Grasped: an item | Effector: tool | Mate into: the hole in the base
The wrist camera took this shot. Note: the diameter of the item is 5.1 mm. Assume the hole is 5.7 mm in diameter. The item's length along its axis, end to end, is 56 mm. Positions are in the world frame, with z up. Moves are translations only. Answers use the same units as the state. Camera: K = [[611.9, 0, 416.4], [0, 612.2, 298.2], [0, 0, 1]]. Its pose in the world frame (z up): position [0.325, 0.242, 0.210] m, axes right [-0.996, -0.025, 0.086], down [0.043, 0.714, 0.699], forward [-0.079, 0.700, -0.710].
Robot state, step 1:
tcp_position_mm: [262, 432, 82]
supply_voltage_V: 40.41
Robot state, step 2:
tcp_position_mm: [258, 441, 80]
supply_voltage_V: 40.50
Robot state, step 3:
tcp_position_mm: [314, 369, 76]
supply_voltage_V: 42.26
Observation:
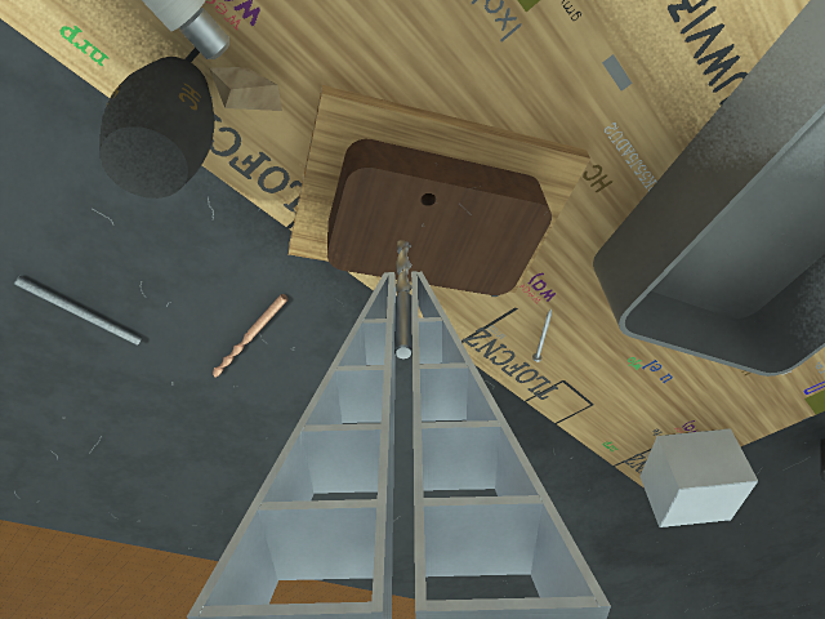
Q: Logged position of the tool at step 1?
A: [262, 432, 82]

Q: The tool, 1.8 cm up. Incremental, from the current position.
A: [0, 0, 18]

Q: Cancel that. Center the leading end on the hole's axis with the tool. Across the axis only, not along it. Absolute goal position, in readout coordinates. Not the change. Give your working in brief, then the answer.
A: Now at [314, 369, 76]
Move by [-10, -2, 0]
x: 314 - 10 = 304
y: 369 - 2 = 367
z: 76 + 0 = 76
Answer: [304, 367, 76]
